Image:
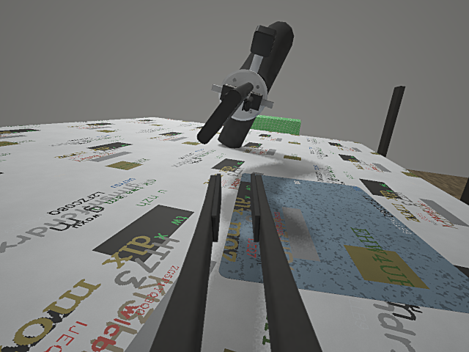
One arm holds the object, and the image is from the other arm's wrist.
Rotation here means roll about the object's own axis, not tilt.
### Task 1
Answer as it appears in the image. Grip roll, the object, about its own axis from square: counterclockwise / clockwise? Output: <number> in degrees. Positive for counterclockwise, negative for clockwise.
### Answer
-23
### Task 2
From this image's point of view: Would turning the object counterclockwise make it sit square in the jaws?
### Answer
Yes
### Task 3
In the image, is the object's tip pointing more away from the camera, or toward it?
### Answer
Toward
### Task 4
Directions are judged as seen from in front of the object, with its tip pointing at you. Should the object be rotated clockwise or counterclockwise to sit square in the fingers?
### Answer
Counterclockwise
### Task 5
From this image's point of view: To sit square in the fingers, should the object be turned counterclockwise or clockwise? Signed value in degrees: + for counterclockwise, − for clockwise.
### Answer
23
